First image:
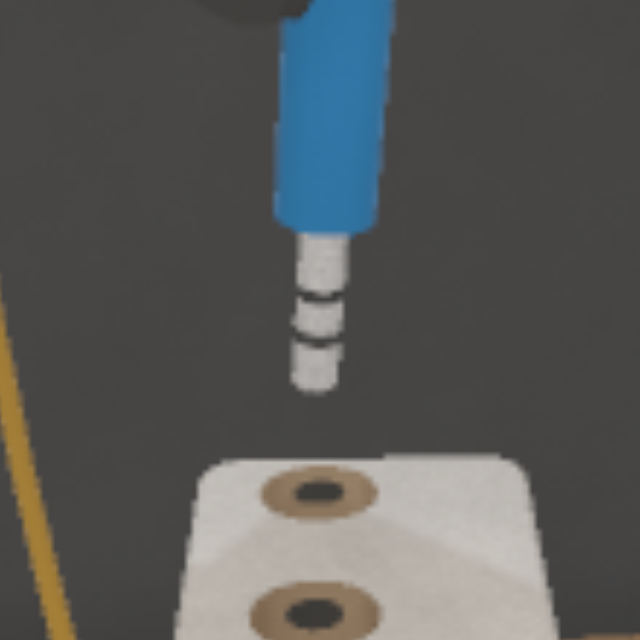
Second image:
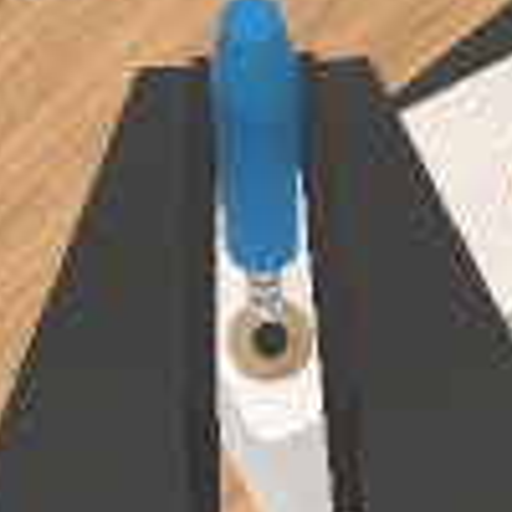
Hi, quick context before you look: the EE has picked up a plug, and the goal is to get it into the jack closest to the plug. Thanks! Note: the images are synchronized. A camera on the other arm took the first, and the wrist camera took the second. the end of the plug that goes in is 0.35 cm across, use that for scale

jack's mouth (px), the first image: (318,492)
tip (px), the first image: (314,385)
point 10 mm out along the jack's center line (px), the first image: (314,376)
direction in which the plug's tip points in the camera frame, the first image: [-0.08, 0.78, 0.63]
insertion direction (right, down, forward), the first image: [0.01, 0.83, 0.55]
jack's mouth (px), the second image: (270,339)
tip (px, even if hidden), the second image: (265,309)
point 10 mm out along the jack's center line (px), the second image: (264,306)
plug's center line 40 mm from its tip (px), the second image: (254,81)
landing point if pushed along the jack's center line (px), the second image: (271,339)
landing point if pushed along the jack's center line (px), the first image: (318,493)
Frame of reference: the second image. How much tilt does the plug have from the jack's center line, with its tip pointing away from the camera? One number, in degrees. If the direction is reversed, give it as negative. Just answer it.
-6
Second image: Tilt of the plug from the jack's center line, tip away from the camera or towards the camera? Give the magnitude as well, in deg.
towards, 6°
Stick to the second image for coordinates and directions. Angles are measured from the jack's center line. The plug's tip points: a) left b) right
a
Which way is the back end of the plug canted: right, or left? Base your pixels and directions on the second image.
It's canted right.
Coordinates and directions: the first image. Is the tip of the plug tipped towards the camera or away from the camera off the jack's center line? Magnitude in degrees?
away, 6°
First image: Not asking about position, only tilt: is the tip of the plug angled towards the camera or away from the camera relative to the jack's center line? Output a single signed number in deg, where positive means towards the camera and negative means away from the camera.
-6
